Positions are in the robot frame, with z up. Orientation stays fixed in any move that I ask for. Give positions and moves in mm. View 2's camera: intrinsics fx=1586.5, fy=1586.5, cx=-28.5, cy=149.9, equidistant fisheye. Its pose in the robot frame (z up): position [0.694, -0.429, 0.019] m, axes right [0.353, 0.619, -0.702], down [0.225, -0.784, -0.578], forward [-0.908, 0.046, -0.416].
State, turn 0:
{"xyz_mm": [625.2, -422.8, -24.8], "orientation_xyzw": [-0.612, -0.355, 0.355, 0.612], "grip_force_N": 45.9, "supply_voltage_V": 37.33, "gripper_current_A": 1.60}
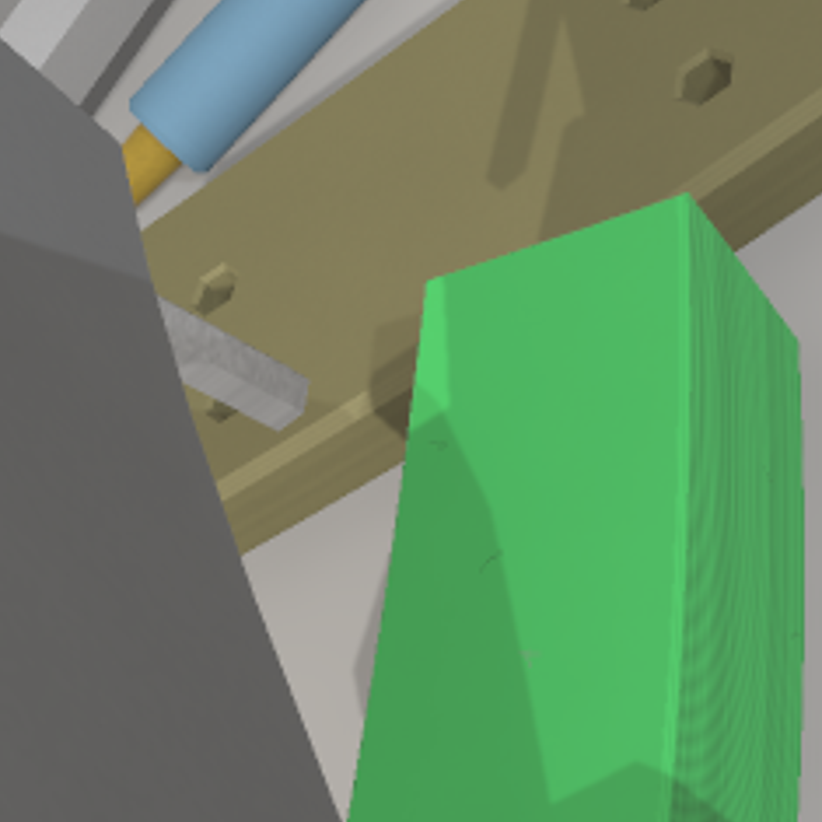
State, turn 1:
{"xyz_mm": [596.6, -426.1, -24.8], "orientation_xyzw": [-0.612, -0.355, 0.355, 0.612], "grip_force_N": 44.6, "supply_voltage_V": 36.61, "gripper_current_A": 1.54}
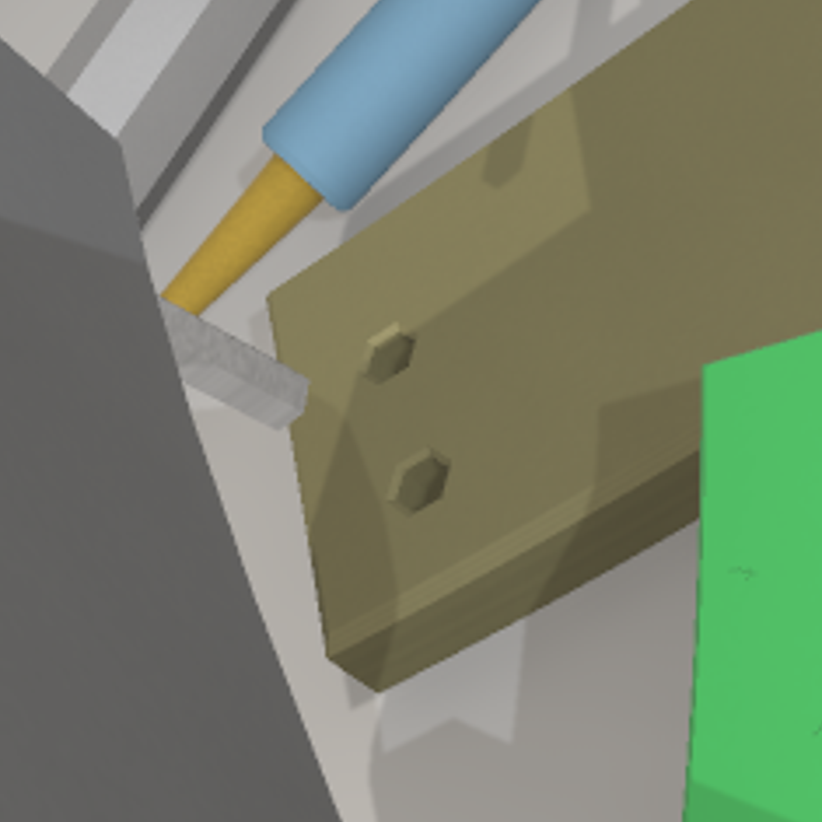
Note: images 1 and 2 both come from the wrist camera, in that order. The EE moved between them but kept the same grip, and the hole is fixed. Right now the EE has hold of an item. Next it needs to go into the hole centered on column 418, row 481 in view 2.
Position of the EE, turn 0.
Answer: [625.2, -422.8, -24.8]

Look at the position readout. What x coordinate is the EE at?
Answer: 596.6 mm

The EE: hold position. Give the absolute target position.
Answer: [596.6, -426.1, -24.8]
